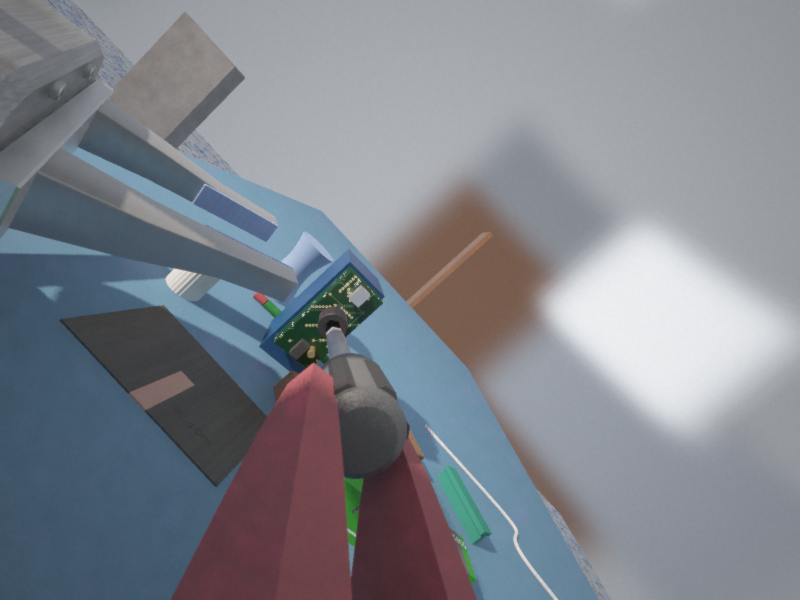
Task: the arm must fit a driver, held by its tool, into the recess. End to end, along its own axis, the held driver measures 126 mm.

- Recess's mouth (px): [332, 327]
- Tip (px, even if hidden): [334, 334]
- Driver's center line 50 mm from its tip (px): [340, 356]
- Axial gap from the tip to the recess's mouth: 11.4 mm
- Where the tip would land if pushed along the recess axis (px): [334, 327]
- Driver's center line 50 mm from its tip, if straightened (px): [332, 381]
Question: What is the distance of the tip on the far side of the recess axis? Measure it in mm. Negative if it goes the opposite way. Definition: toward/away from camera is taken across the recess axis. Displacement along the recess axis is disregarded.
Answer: -0.3
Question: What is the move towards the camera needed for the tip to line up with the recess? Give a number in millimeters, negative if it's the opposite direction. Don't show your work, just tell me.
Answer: -0.3
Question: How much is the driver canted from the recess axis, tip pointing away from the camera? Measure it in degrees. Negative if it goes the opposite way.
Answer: 12.7
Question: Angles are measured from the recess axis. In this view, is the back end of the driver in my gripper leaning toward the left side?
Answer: No
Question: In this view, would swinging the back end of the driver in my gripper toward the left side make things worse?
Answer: No
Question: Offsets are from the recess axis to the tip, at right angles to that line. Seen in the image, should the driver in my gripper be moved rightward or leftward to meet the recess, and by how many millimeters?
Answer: Leftward, 1.4 mm
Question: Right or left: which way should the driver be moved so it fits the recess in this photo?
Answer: left
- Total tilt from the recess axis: 13.1 degrees
